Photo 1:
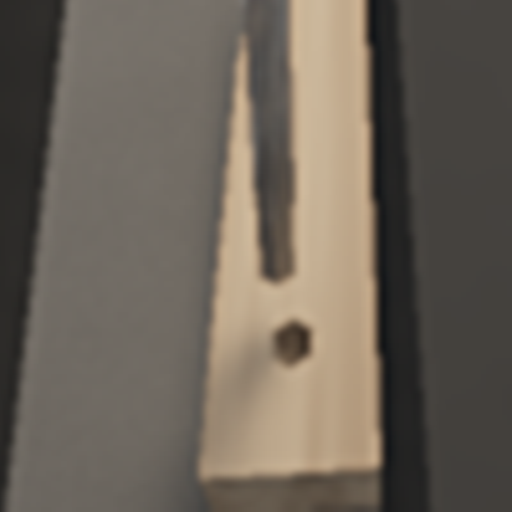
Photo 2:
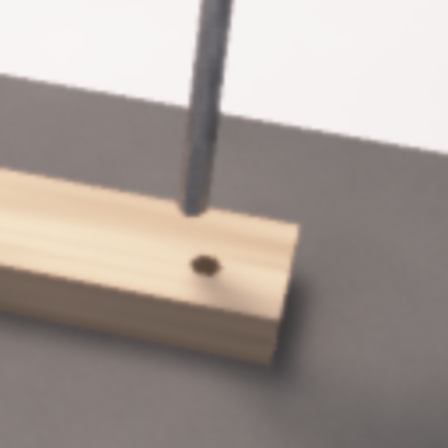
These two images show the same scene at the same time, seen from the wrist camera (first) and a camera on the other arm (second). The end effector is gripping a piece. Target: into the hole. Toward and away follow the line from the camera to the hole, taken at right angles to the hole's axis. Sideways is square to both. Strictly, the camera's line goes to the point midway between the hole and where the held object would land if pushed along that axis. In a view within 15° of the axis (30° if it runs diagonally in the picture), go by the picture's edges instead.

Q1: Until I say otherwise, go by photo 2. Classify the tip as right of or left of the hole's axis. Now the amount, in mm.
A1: left, 2.5 mm

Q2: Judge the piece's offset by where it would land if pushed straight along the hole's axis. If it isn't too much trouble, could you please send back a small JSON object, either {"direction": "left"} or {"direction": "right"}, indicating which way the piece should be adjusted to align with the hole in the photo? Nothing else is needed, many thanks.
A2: {"direction": "right"}

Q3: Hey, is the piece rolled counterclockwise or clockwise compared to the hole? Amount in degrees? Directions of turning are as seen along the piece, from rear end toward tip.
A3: Unclear from this view: probably between 5° clockwise and 24° counterclockwise. A closer look or another angle would help.

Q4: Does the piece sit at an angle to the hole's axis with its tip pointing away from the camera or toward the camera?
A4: toward

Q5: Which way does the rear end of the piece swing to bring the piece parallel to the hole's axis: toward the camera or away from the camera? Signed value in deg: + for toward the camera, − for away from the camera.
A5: 8

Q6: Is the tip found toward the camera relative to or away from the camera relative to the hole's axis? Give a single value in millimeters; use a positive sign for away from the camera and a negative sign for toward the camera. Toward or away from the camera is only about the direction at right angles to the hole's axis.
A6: 0.0
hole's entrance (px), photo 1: (292, 343)
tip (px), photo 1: (277, 266)
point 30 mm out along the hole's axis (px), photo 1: (230, 148)
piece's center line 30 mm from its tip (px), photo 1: (268, 47)
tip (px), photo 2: (191, 211)
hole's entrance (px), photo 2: (206, 265)
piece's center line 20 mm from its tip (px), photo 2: (210, 53)
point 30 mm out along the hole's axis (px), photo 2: (235, 51)
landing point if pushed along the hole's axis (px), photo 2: (185, 262)
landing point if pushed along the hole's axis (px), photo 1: (291, 312)

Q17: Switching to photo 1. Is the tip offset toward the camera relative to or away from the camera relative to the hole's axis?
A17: away

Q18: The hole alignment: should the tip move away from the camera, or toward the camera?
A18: toward
